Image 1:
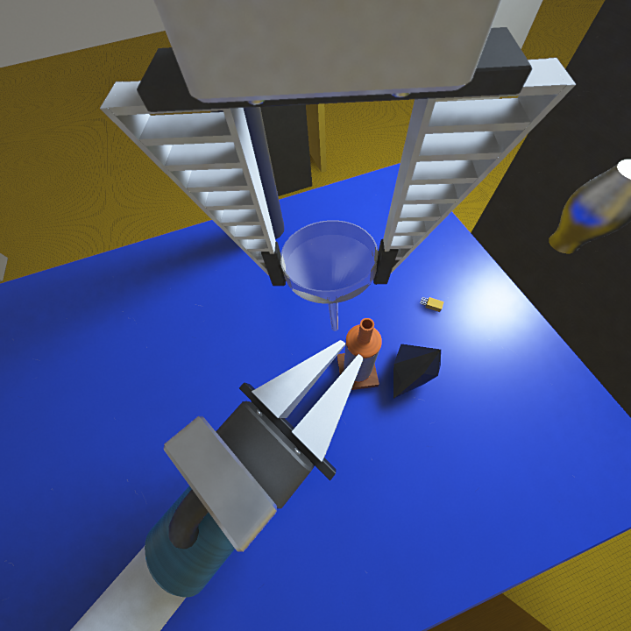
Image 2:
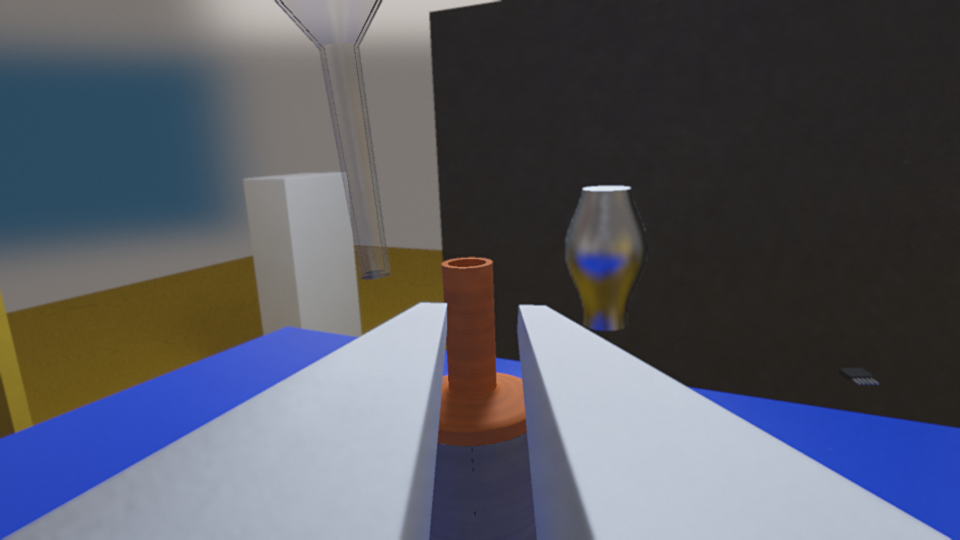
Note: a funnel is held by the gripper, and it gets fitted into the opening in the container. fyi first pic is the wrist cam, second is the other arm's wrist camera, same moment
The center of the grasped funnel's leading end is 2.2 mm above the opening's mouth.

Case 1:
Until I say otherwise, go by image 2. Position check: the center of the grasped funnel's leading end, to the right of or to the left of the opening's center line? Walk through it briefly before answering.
Tip at (375, 276), opening at (467, 262)
Gap along the axis ≈ 2.2 mm
Pushed straight in, it lands at (376, 288)
Its miss has a component of 91.2 px to the left
Scale that way ≈ 5.12 px/mm
Offset = 91.2 / 5.12 = 17.8 mm
=> left

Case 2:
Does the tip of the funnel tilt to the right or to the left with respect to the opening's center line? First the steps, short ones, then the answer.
Tip at (375, 276)
30 mm back along its center line: (348, 103)
If it were straight, that would be at (361, 101)
The difference has a component of 13.9 px to the left
At about 6.06 px/mm, that's 13.9 / 6.06 = 2.3 mm
Its top leans asin(2.3 / 30) = 4° that way, so its tip points to the right
=> right

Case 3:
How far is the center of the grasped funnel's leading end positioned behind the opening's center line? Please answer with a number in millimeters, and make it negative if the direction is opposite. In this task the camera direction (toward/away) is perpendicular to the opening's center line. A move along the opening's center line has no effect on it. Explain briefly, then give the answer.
Image 2: tip at (375, 276), opening at (467, 262)
Image 1: tip at (334, 328), opening at (367, 324)
Let g be the gap along the axis, d the offset away from image 2's camera, and s the offset to the right in image 2
s ≈ -17.8 mm
In image 2 it looks -1.7 mm out along the axis: 0.98 g + 0.2 d + 0.02 s = -1.7
In image 1 it looks -8.2 mm out along the axis: 0.45 g + 0.84 d - 0.31 s = -8.2
Solving: g = 2.2 mm, d = -17.5 mm
=> -17.5
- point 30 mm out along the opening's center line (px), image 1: (371, 304)
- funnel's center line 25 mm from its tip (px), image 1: (333, 310)
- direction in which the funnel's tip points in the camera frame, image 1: [0.10, 0.54, 0.84]
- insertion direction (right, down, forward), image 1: [0.07, 0.47, 0.88]
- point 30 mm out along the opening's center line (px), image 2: (460, 116)
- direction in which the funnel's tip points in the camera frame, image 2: [0.12, 0.97, 0.20]
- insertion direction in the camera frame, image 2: [0.04, 0.97, 0.23]
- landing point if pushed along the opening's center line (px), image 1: (334, 329)

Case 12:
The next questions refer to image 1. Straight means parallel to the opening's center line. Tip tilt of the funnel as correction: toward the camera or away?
As correction, the tip should be tilted 4° away from the camera.

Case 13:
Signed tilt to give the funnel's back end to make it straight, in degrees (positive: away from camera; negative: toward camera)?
-4°
